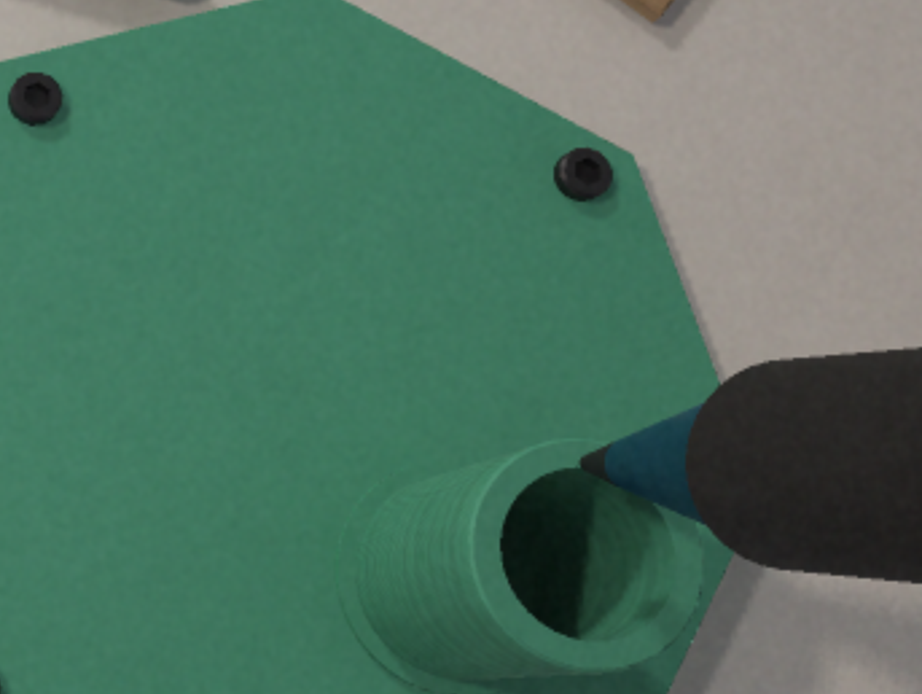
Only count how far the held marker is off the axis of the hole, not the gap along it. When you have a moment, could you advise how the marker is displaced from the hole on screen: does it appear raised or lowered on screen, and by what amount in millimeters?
Raised, 9 mm
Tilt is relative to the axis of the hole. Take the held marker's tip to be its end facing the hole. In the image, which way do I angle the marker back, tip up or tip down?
Tip down
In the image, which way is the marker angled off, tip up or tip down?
Tip up
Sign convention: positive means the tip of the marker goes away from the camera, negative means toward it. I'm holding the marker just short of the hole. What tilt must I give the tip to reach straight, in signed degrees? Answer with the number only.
-2.2
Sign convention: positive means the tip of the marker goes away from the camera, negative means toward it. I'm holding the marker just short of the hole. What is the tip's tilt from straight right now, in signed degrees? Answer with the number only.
2.2
